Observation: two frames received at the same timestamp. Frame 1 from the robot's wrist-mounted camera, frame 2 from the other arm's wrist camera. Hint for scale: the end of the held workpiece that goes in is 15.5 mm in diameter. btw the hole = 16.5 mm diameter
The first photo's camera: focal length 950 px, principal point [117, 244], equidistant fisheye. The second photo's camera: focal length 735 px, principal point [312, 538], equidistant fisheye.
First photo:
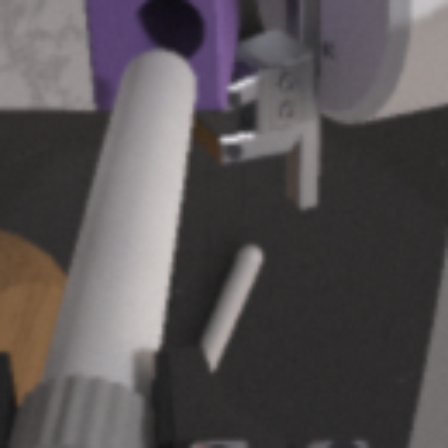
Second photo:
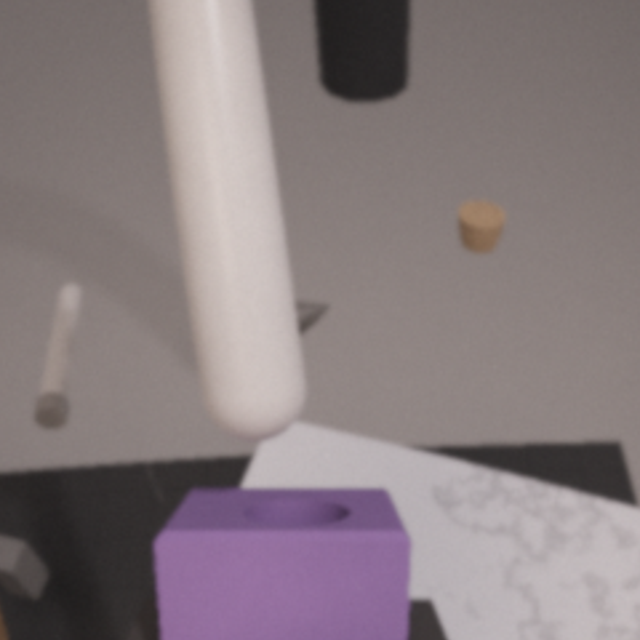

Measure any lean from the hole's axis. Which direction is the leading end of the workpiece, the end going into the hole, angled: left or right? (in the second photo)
right
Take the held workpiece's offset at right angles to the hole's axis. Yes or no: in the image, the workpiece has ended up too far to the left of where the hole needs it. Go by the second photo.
Yes
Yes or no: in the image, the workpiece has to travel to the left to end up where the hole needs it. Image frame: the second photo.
No
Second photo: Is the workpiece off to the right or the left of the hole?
It's off to the left.
